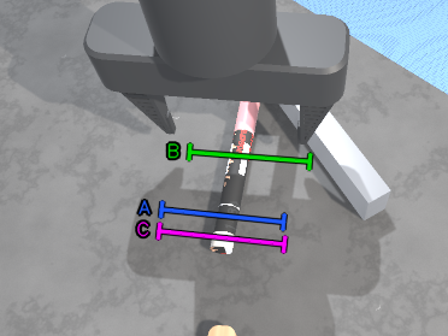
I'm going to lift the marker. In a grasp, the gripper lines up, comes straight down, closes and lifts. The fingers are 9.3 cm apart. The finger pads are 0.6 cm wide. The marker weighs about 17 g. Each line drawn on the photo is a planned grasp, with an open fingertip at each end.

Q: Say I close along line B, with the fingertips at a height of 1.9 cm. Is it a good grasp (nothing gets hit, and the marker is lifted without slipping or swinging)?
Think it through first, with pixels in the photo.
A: Open fingertips: [189, 152] and [309, 161]
Way in: clear.
Between the pads: nothing. They close 0.3 cm short of it.
Answer: No
